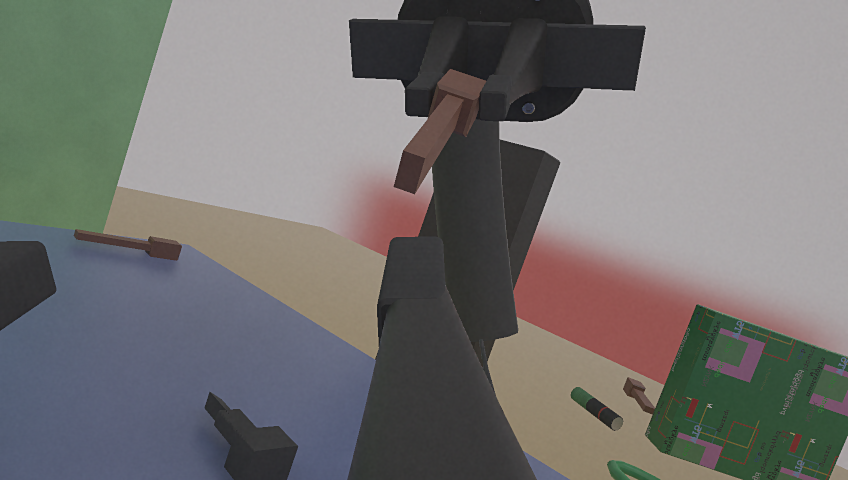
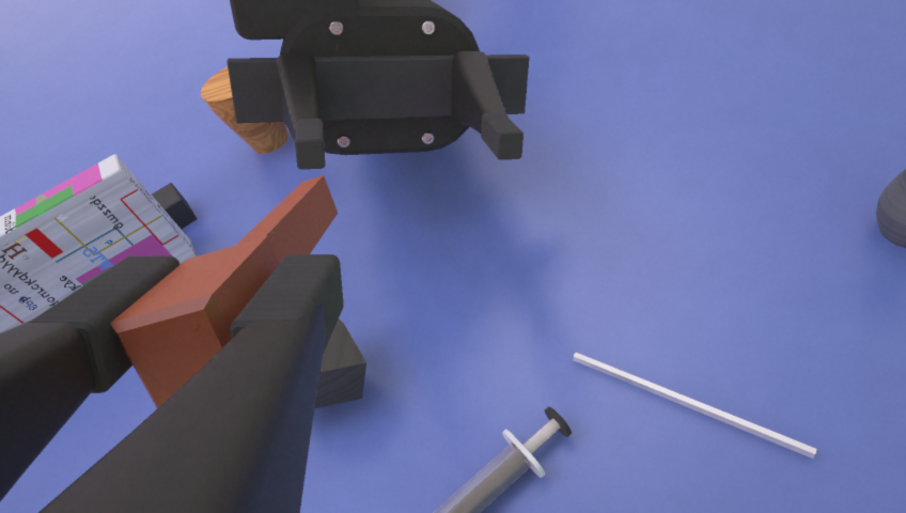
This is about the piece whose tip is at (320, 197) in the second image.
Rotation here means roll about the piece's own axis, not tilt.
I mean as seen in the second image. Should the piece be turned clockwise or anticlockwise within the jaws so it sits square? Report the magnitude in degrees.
clockwise, 16°
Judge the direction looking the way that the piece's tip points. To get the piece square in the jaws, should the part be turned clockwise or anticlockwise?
clockwise
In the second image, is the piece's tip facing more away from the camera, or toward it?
away
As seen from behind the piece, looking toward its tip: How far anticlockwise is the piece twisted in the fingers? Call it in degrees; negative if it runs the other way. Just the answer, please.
16
